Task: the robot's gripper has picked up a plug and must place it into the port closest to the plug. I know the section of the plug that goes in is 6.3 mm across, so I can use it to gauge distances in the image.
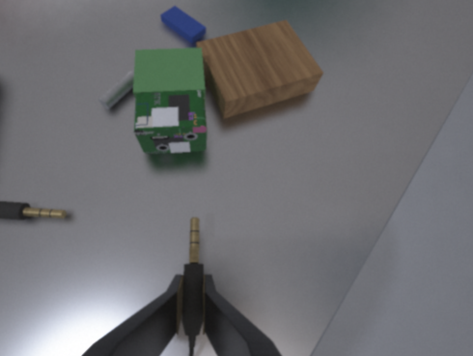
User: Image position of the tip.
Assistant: (195, 217)

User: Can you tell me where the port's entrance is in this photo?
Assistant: (190, 136)

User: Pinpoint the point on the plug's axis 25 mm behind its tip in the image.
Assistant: (194, 256)

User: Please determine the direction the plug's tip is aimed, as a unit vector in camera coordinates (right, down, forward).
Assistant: [-0.01, -0.91, 0.41]

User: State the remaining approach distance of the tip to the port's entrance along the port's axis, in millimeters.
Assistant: 62.6 mm

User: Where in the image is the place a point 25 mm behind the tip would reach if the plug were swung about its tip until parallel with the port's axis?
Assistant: (196, 255)

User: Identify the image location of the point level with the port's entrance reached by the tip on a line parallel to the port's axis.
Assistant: (190, 138)

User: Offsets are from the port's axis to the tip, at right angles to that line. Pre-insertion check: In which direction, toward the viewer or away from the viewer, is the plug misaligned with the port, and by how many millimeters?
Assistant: Away from the viewer, 2.8 mm

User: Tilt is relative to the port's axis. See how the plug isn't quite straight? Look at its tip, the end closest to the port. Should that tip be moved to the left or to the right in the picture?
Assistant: Left
